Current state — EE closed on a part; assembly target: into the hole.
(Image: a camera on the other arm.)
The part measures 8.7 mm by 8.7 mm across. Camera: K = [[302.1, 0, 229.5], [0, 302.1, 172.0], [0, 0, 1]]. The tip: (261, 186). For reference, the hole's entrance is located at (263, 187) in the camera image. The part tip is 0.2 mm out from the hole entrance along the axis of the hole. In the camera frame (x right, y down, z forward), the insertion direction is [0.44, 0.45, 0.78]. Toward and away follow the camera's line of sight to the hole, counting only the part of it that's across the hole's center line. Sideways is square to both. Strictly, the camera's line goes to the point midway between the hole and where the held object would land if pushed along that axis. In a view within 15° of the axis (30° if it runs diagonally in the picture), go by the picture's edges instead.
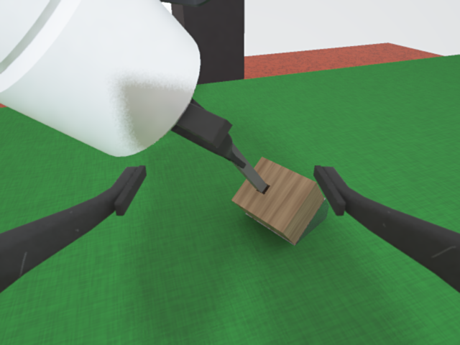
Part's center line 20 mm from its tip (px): (252, 177)
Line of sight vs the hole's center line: 33°
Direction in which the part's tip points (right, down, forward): [0.44, 0.45, 0.78]
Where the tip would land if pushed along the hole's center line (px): (261, 186)
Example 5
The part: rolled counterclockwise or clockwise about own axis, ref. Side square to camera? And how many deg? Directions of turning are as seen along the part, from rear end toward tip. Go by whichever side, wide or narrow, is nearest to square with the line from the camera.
Hard to tell from this view: probably between 5° clockwise and 25° counterclockwise. A closer look or another angle would help.
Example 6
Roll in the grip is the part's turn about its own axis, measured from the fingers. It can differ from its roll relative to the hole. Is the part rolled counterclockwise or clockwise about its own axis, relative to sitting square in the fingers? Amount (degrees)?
Unclear from this view: somewhere between 27° clockwise and 3° counterclockwise. A closer look or another angle would help.
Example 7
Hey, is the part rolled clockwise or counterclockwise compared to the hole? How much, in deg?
Hard to tell from this view: somewhere between 24° clockwise and 6° counterclockwise. I'd look again from closer, or from another side.
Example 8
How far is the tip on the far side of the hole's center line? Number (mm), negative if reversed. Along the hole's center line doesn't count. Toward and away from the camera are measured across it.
+2
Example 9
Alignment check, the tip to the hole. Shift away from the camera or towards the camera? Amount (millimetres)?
Towards, 2 mm
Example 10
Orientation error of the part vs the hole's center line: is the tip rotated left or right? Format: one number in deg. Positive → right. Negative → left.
0
